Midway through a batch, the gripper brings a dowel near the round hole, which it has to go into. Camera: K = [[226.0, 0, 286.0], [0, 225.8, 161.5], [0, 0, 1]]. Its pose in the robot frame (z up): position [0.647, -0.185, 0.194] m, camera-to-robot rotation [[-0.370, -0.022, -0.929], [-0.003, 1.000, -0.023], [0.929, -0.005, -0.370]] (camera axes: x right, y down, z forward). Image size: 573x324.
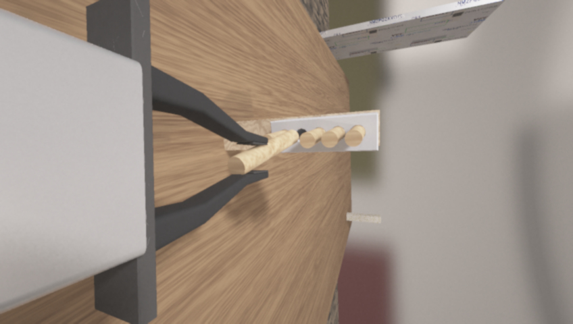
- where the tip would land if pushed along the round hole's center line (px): (301, 133)
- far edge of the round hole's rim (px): (295, 137)
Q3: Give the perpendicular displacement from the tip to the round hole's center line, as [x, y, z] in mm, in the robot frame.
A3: [-0.4, 1.7, 0.3]
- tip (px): (292, 136)
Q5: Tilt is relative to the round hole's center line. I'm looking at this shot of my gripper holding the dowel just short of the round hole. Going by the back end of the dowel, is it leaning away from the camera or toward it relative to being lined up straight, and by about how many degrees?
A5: Away from the camera, 6.8°
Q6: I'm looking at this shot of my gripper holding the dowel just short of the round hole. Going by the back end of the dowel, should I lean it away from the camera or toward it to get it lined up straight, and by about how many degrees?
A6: Toward the camera, 6.8°
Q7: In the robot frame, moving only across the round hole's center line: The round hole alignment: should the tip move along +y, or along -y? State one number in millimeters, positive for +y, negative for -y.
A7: 1.7
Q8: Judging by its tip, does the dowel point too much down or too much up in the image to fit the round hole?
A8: up
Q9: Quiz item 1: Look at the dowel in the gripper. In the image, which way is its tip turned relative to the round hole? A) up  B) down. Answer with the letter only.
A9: A
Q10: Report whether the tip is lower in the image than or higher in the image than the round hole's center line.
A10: higher
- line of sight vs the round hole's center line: 18.7°
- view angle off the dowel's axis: 27.9°
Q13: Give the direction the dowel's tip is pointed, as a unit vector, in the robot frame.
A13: [-0.94, -0.34, 0.09]
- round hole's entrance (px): (301, 135)
